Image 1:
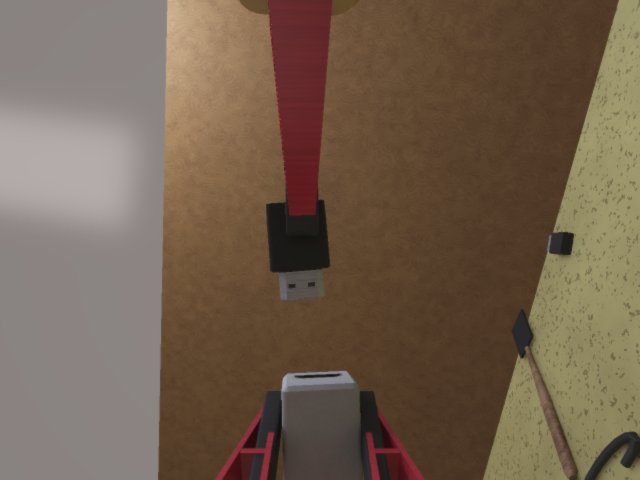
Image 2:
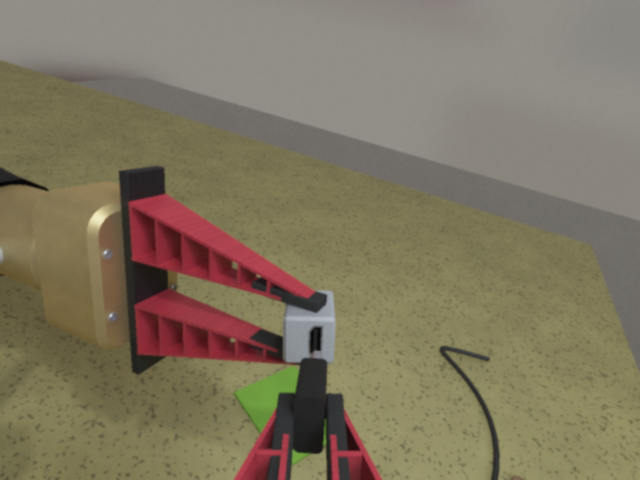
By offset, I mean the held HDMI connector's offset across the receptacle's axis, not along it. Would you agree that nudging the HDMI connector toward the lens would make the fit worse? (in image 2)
Yes
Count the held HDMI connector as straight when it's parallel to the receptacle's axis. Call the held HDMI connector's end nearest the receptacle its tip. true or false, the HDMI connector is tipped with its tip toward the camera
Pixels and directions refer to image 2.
false
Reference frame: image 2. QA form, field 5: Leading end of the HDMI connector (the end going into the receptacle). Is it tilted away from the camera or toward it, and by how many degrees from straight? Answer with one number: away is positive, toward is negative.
3°
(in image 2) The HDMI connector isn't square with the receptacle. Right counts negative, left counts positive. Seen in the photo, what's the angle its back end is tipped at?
3°
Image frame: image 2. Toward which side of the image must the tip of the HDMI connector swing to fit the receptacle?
Left
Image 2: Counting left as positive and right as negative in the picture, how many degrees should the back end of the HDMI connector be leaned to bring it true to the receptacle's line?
-3°
